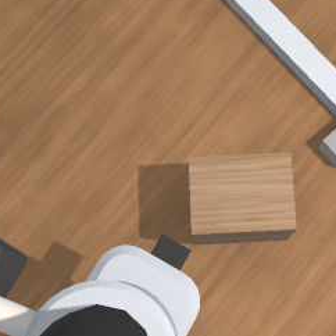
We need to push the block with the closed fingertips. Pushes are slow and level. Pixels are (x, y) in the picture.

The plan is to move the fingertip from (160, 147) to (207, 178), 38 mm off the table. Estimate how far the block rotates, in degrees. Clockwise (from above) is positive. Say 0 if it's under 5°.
0
